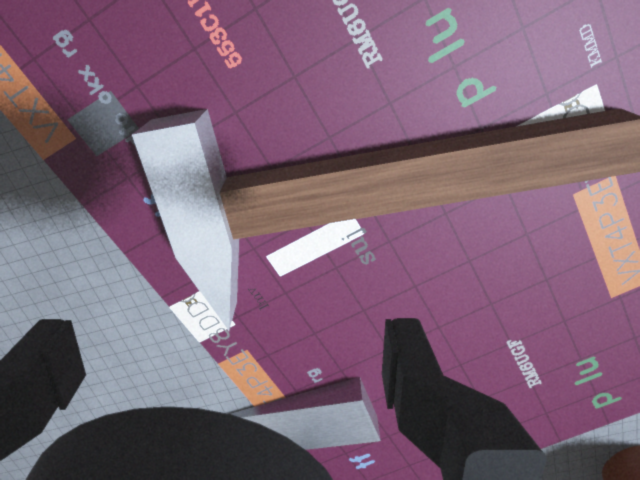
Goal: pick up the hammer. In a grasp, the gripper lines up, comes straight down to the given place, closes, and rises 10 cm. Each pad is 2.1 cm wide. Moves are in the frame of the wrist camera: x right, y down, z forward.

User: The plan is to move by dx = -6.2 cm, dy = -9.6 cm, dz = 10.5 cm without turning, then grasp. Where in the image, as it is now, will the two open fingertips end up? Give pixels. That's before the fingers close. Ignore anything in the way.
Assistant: (56, 118) and (236, 118)

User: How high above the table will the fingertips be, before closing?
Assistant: 1.2 cm

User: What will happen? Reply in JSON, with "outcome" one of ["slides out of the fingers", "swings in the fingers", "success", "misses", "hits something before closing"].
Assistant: {"outcome": "slides out of the fingers"}
